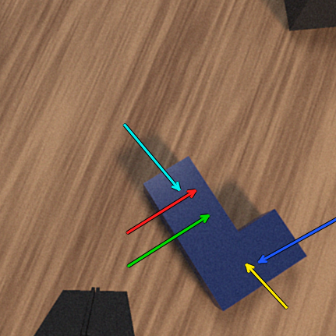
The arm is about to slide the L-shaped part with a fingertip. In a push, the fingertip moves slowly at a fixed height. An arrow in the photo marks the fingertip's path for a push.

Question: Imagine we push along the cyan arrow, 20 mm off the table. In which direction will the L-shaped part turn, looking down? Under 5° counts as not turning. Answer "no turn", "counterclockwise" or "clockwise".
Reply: no turn
